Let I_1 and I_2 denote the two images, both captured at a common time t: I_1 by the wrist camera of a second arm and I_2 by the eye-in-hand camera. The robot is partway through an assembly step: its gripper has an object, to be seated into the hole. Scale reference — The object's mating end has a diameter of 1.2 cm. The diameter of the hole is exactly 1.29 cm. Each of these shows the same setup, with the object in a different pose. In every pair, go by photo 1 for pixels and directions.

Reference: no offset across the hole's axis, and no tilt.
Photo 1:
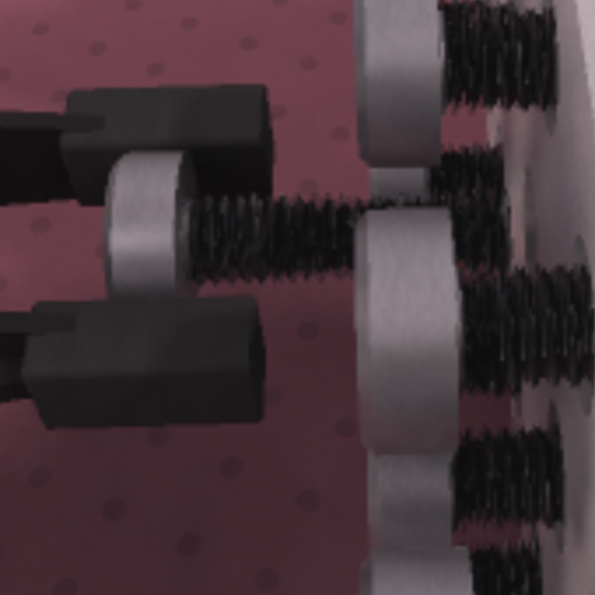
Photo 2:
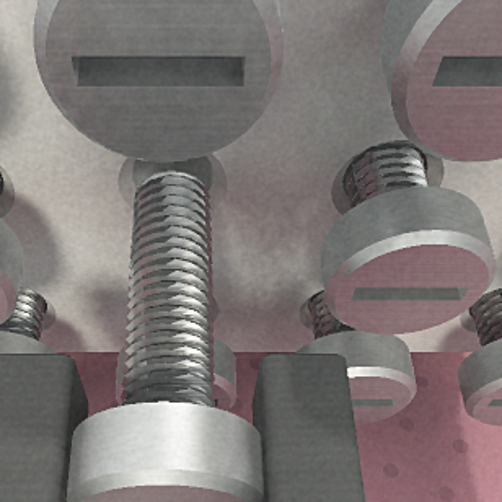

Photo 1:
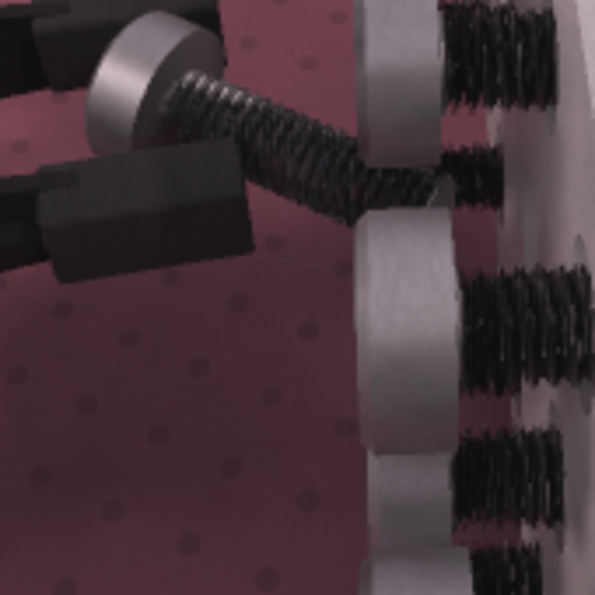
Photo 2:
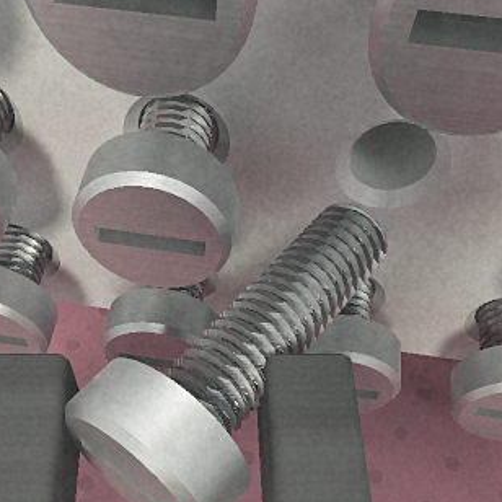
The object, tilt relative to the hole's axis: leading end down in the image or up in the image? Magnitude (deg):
down, 25°

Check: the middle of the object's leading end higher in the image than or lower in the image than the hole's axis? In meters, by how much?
higher, 0.0018 m

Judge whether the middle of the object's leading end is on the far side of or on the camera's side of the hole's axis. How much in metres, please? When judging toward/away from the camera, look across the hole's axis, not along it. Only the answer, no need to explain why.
far side, 0.0053 m

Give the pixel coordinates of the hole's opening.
[530, 230]

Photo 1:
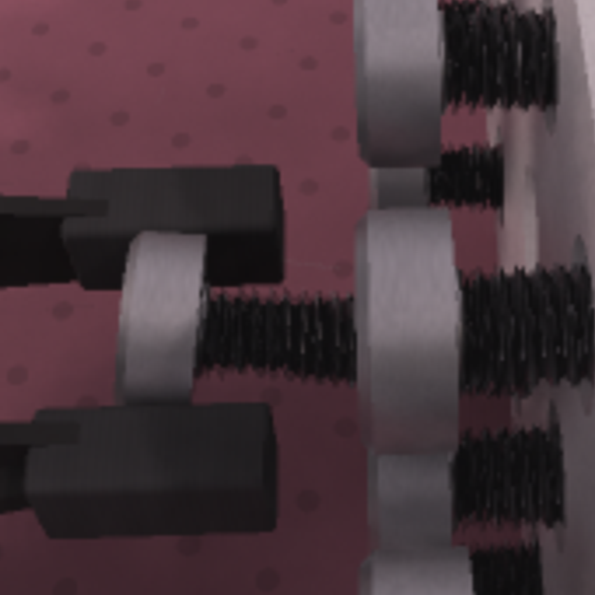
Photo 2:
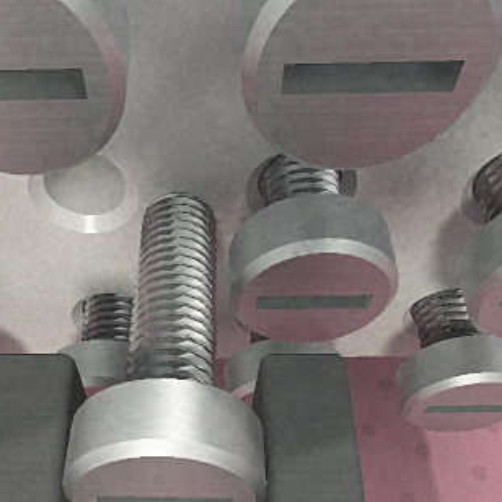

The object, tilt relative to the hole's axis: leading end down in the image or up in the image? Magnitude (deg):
down, 5°

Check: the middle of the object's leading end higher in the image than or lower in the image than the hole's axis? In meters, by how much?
lower, 0.0150 m

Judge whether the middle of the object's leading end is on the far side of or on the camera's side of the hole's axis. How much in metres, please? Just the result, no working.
camera's side, 0.0032 m

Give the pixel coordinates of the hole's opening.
[530, 230]
